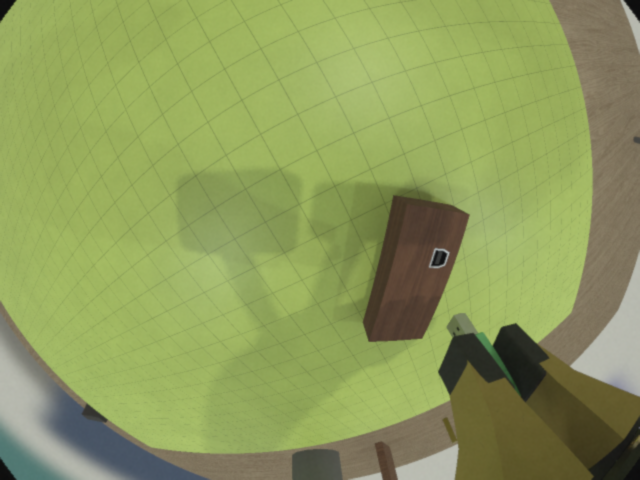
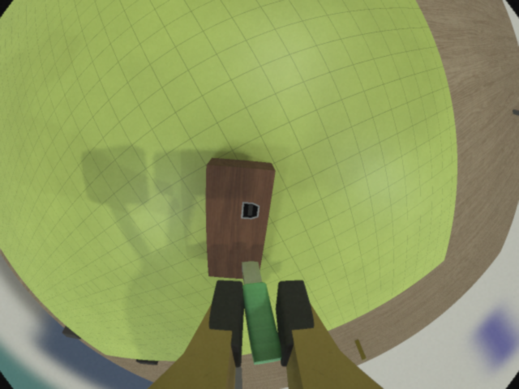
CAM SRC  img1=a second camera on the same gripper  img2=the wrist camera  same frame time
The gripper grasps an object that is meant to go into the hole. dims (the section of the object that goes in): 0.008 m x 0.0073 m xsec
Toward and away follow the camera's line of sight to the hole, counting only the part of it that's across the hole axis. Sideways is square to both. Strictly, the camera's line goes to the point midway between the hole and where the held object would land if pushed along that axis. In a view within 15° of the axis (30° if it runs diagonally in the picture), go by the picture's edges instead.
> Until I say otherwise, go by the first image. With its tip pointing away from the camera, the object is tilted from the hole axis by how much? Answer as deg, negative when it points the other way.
-12.2
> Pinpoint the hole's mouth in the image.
(439, 258)
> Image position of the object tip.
(456, 318)
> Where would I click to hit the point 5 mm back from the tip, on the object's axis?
(461, 328)
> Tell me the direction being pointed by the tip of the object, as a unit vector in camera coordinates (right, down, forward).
[-0.17, -0.56, 0.81]
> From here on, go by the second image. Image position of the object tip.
(249, 266)
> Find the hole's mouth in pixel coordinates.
(250, 210)
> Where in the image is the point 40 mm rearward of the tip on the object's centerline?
(266, 352)
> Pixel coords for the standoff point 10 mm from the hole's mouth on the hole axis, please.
(250, 220)
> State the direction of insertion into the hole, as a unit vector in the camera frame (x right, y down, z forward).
[-0.07, -0.39, 0.92]
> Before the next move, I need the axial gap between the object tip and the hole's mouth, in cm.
2.6 cm
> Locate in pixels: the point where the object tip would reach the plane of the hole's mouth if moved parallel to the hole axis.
(248, 234)
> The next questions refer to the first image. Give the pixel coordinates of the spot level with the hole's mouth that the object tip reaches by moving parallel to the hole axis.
(430, 285)
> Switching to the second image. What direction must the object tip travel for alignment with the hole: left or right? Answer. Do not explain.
Right
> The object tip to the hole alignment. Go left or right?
Right
